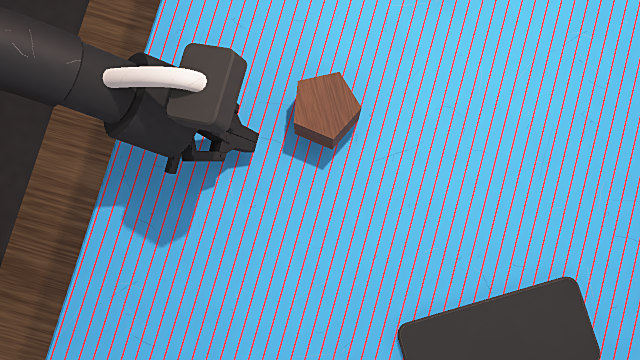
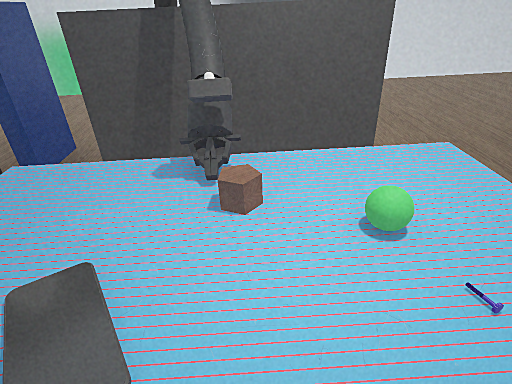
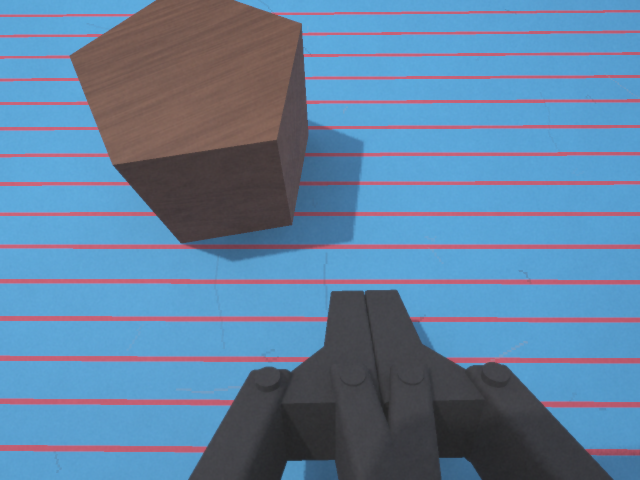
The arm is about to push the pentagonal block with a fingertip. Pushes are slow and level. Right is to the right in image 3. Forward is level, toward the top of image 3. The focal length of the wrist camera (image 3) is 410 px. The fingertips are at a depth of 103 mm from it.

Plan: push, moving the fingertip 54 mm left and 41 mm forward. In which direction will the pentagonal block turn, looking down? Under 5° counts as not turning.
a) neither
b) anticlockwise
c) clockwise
c
